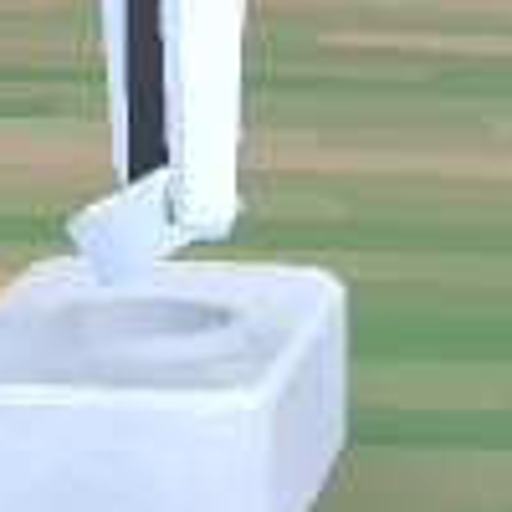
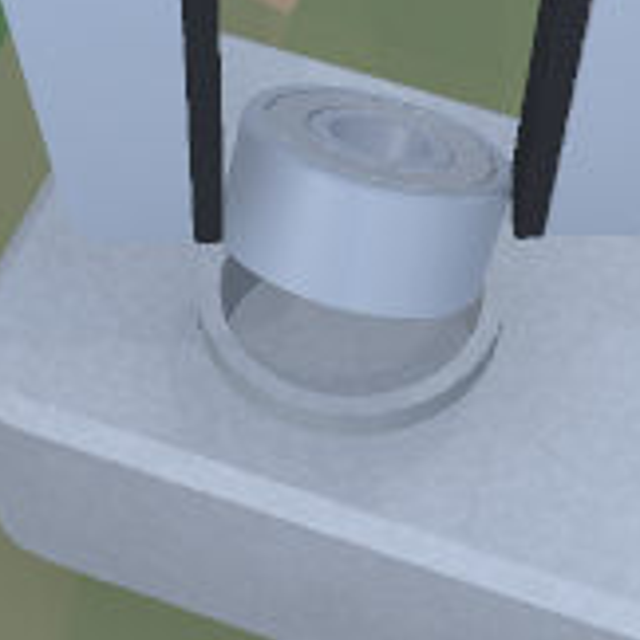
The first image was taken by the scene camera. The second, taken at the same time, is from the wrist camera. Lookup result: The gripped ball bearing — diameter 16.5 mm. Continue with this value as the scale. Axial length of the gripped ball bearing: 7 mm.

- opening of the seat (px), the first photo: x=145, y=316
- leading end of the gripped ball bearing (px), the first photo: x=173, y=247
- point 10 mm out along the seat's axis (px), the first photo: x=144, y=217
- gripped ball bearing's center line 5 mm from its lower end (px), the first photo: x=147, y=203
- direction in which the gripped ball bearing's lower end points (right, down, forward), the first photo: [0.48, 0.84, 0.25]
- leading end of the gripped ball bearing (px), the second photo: x=349, y=253
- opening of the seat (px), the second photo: x=351, y=286
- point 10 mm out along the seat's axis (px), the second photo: x=358, y=184
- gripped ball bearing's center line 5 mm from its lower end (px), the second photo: x=370, y=176
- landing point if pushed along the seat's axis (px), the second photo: x=344, y=322
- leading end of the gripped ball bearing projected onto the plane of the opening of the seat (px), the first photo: x=174, y=316

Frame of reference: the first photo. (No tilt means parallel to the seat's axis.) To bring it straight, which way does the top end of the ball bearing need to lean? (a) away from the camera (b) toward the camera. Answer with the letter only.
b

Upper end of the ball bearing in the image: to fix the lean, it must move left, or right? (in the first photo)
right

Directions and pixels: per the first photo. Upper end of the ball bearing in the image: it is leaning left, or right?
left

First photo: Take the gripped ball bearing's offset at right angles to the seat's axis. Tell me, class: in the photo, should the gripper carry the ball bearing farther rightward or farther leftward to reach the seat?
It should carry it farther leftward.

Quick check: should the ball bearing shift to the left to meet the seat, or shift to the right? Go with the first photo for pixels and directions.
It should shift to the left.
